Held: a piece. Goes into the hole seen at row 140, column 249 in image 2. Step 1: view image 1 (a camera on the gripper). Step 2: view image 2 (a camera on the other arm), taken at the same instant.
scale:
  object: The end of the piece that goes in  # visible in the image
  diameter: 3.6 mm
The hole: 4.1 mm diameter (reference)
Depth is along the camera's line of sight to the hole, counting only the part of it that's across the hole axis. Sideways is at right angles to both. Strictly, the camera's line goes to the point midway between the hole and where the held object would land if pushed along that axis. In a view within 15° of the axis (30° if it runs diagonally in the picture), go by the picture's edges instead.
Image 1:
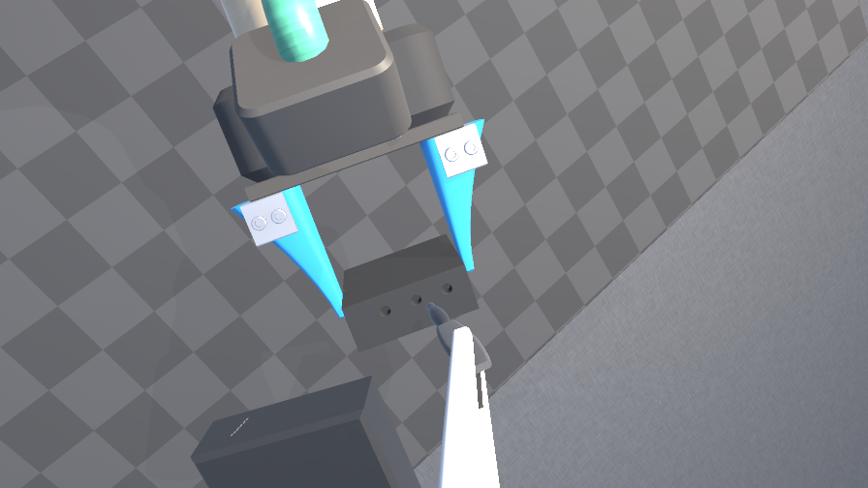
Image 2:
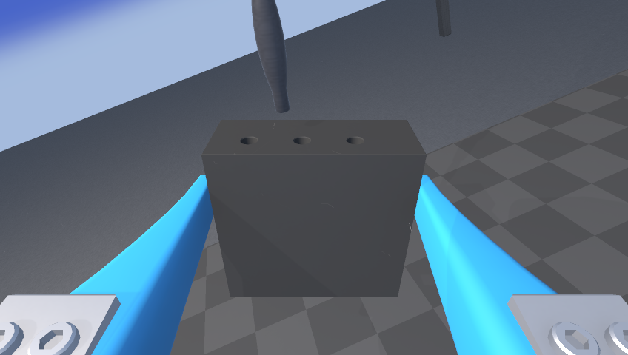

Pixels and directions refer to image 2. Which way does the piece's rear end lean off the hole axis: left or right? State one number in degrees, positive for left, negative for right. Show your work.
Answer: Leading end at [282, 109]
20 mm back along its center line: [266, 22]
If it were straight, that would be at [278, 19]
The difference has a component of 11.7 px left
At about 4.83 px/mm, that's 11.7 / 4.83 = 2.4 mm
Its rear end leans asin(2.4 / 20) = 7° that way, so its leading end points right
=> 7
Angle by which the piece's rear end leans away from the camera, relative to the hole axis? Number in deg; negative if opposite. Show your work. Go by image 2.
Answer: Leading end at [282, 109]
20 mm back along its center line: [266, 22]
If it were straight, that would be at [278, 19]
The difference has a component of 1.1 px toward the camera
At about 0.8 px/mm, that's 1.1 / 0.8 = 1.4 mm
Its rear end leans asin(1.4 / 20) = 4° that way, so its leading end points away from the camera
=> -4
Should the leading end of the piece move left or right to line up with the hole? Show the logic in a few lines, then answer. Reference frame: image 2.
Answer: Leading end at [282, 109], hole at [249, 140]
Gap along the axis ≈ 7.5 mm
Pushed straight in, it lands at [284, 137]
Its miss has a component of 35.3 px right
Scale that way ≈ 4.01 px/mm
Offset = 35.3 / 4.01 = 8.8 mm
=> left
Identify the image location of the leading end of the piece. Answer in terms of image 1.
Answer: [430, 306]
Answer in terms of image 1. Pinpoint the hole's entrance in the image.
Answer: [447, 289]
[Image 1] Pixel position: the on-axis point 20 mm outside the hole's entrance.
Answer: [455, 307]
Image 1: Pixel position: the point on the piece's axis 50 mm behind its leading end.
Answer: [462, 346]
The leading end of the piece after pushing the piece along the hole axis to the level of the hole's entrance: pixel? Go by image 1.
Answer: [428, 299]
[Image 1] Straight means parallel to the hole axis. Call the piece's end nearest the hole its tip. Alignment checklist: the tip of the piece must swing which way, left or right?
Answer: right
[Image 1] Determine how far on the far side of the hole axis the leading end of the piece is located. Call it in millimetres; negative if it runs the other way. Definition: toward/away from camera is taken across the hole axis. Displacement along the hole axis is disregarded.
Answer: 1.3
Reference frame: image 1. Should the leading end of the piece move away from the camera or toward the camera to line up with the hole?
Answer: toward
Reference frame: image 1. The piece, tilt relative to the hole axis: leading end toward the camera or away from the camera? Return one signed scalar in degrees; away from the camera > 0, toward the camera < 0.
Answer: 5
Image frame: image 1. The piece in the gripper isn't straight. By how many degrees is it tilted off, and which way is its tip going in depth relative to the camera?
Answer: 5°, tip away from the camera
